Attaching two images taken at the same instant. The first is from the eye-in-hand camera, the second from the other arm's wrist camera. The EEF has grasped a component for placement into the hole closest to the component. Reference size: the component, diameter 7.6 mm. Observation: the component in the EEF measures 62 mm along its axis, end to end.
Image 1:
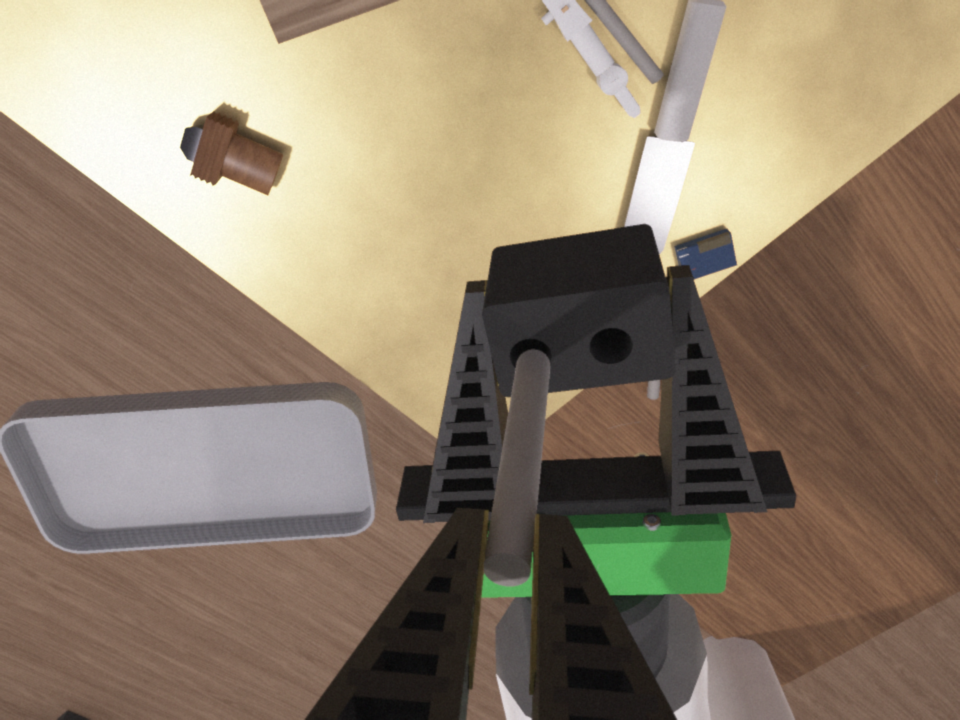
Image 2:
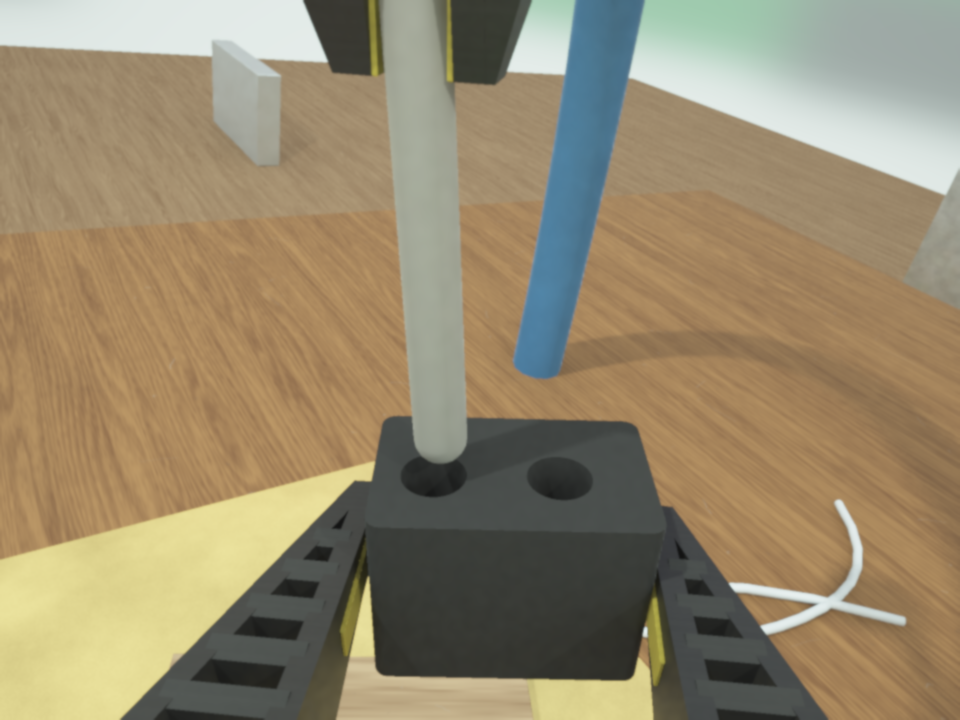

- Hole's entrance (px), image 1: (530, 356)
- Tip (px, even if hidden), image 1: (534, 357)
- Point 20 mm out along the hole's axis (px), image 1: (528, 408)
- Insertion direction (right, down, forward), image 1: [0.08, -0.55, 0.83]
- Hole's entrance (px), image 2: (433, 474)
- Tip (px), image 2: (441, 457)
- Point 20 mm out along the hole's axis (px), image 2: (433, 357)
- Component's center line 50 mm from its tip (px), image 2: (421, 99)
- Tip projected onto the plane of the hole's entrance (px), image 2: (441, 470)
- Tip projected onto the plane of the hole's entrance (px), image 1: (534, 351)
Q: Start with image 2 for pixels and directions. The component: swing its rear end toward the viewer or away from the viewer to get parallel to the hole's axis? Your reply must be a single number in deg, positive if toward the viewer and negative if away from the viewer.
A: +1
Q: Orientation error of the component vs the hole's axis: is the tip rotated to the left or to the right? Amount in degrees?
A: Right, 3°
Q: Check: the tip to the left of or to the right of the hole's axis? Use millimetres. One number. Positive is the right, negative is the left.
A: +1.2
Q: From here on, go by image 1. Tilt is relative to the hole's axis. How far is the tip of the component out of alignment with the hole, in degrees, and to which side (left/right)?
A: 3 degrees, right
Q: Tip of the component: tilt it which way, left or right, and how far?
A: 3° to the left
